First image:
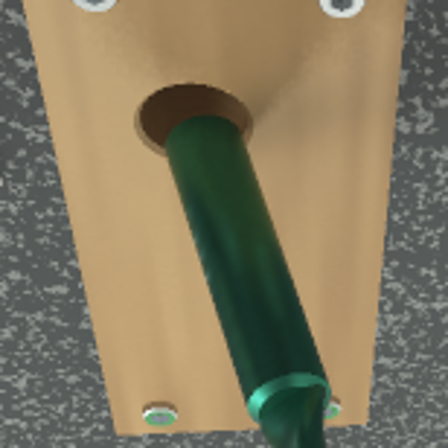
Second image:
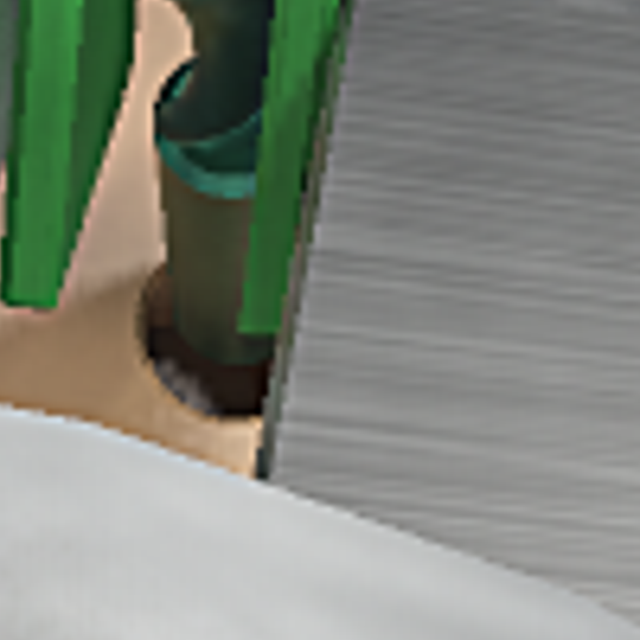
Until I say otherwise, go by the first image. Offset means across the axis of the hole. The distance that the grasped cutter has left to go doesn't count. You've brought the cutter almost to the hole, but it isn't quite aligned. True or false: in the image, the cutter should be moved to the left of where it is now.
True

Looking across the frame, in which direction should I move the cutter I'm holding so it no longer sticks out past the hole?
To the left.

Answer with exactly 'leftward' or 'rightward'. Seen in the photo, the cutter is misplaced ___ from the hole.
rightward

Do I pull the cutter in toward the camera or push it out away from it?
Pull it in toward the camera, 1.1 mm.

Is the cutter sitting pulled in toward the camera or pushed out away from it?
Pushed out away from the camera, 1.1 mm.

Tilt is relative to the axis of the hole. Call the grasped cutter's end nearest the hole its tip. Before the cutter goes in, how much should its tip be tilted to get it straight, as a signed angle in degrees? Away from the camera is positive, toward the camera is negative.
-7°

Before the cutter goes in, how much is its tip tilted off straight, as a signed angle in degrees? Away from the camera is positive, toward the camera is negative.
+7°

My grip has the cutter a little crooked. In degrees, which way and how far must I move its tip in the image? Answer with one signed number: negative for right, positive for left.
-10°
